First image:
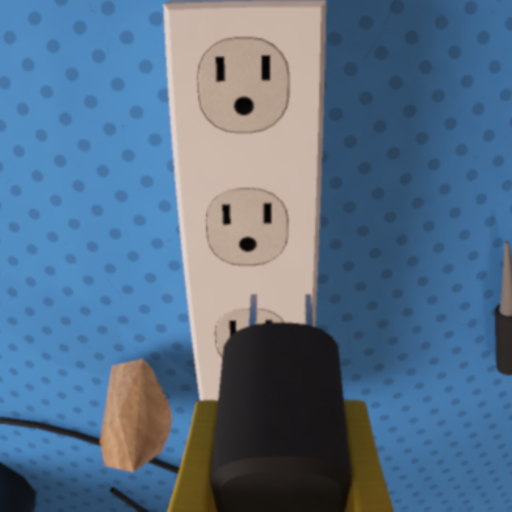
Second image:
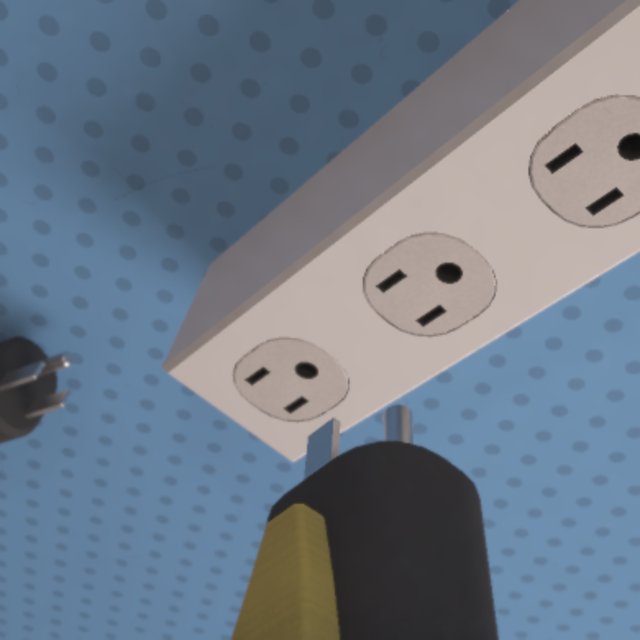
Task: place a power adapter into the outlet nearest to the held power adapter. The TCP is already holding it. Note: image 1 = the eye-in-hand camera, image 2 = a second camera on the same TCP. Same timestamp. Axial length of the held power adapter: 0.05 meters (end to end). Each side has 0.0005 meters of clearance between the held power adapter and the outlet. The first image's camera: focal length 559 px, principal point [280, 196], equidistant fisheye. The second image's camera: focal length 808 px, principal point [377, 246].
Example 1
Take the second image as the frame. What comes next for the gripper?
Swing the power adapter's back end 6° left and 3° away from the camera, pivoting on its tip. Shift the power adapter 6.9 mm right and 4.6 mm away from the camera. Then guide it straight in.
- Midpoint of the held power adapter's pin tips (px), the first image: [280, 317]
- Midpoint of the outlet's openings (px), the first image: [247, 228]
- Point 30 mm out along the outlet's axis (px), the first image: [247, 284]
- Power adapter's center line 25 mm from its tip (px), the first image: [280, 400]
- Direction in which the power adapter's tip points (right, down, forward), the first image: [0.00, -0.55, 0.84]
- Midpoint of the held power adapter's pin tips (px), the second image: [372, 431]
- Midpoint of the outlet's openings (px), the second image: [428, 287]
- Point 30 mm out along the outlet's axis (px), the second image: [418, 387]
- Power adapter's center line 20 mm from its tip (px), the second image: [372, 531]
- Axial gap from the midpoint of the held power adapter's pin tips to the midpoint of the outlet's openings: 45.8 mm
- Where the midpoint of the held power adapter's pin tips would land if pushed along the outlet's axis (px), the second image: [398, 265]
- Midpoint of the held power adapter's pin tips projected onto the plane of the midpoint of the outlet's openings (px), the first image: [273, 225]
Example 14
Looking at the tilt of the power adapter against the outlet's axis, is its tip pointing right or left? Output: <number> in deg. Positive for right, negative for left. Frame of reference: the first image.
3
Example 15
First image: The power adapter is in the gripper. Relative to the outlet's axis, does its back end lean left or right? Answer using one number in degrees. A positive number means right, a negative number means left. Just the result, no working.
-3
